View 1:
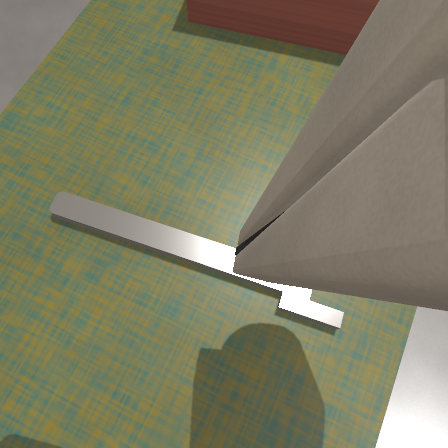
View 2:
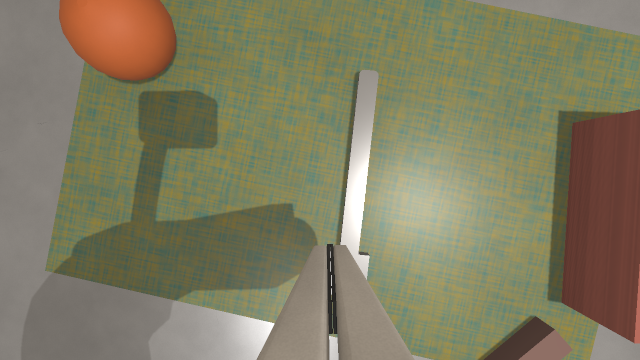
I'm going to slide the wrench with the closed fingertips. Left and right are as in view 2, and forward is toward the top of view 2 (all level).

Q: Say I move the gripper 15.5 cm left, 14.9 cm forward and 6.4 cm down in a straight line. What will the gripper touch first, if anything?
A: The ball
